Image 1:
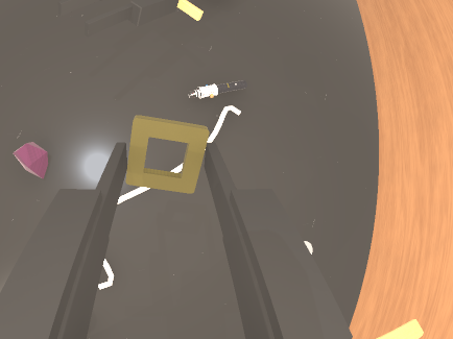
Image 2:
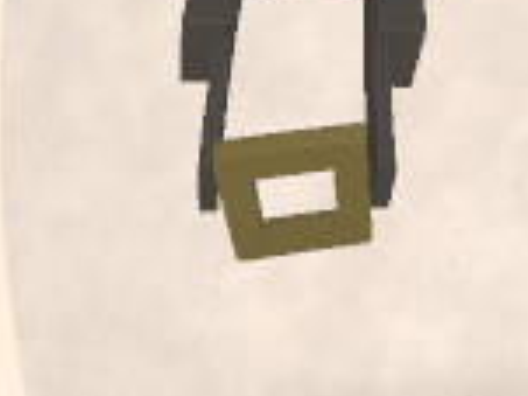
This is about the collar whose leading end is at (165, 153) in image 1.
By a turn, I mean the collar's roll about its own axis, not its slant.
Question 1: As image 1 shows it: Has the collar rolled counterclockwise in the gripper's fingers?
No
